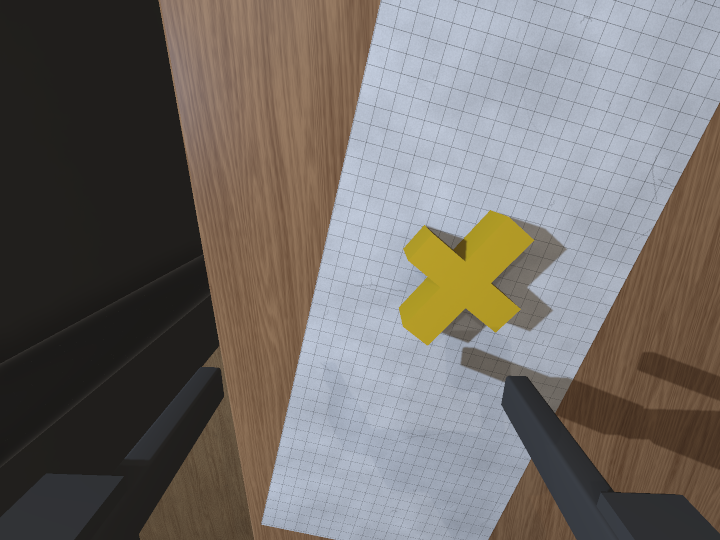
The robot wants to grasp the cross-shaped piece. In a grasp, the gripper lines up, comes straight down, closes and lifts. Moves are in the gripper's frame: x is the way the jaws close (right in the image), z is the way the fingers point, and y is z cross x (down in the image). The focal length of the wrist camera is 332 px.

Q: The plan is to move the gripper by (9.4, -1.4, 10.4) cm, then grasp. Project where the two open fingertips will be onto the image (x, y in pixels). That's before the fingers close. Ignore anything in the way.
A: (424, 272) and (587, 276)

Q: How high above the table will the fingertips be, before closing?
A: 0.8 cm

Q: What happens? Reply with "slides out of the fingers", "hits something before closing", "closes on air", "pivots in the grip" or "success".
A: hits something before closing

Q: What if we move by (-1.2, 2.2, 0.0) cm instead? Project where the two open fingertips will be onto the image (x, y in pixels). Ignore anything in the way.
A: (199, 427) and (465, 436)

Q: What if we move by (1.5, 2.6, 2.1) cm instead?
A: (278, 403) and (509, 410)
